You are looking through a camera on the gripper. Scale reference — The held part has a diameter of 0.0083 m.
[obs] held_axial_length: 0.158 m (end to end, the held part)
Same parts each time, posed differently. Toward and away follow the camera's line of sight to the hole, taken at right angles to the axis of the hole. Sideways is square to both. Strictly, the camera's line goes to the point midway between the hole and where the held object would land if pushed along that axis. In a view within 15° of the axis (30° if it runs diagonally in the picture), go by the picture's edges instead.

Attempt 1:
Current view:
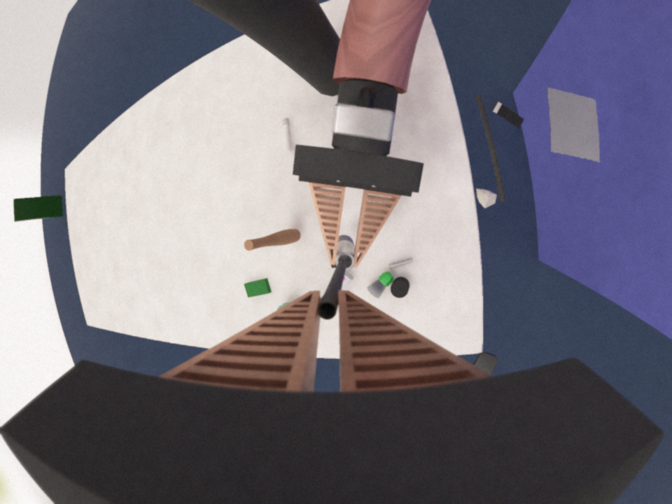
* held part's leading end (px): (342, 263)
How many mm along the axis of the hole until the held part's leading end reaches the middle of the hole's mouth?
Unclear from nearly end-on: roughly 0 to 19 mm. A side view would settle it.

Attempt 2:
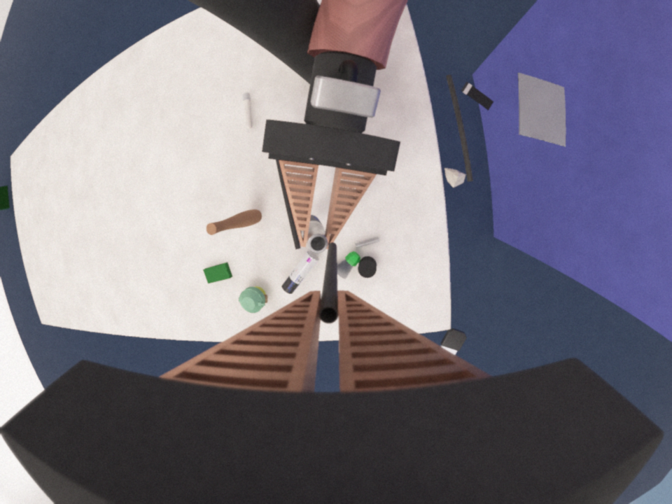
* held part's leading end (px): (332, 246)
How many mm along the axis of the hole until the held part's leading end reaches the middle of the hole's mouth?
Unclear at this size: roughly 0 to 9 mm. A closer look would help.

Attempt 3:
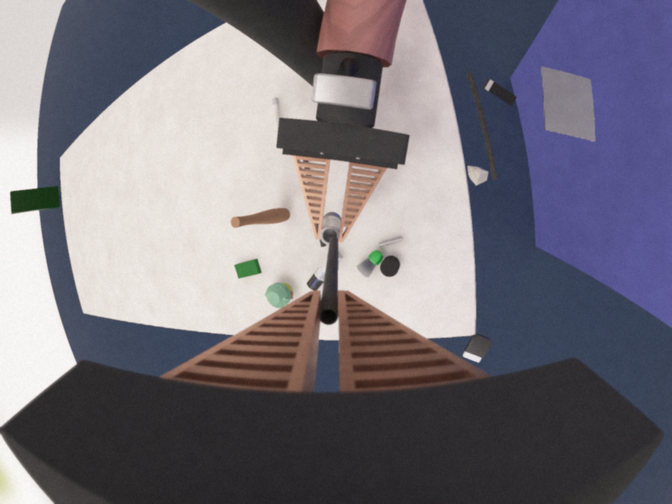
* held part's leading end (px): (334, 240)
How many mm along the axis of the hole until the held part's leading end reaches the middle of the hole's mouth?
Unclear from nearly end-on: roughly 0 to 17 mm. A side view would settle it.

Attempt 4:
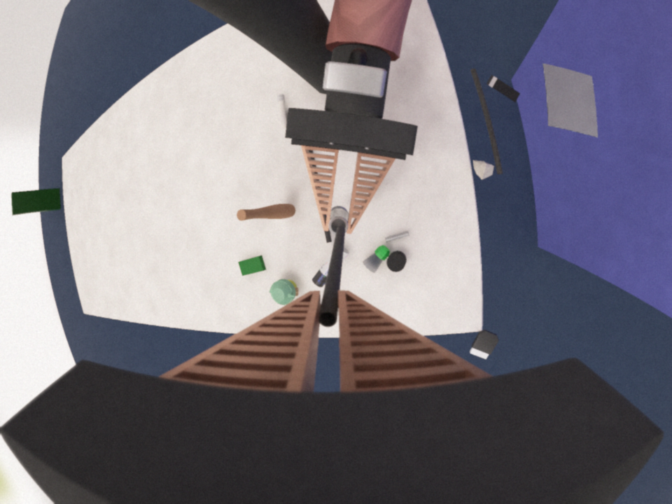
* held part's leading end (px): (341, 229)
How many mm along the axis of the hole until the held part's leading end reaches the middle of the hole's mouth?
Unclear from nearly end-on: roughly 0 to 17 mm. A side view would settle it.
